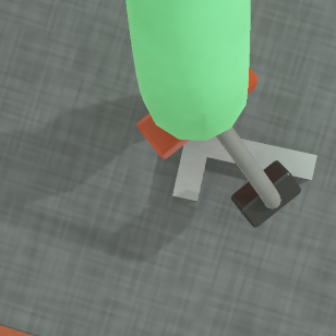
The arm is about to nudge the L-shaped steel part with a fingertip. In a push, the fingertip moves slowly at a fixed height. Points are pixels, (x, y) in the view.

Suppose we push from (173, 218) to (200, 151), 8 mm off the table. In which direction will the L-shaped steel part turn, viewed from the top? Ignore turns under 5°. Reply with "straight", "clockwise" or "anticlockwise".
clockwise

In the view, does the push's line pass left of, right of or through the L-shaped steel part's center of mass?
Left of it

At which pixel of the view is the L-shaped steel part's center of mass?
(234, 159)

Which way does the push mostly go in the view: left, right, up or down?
up
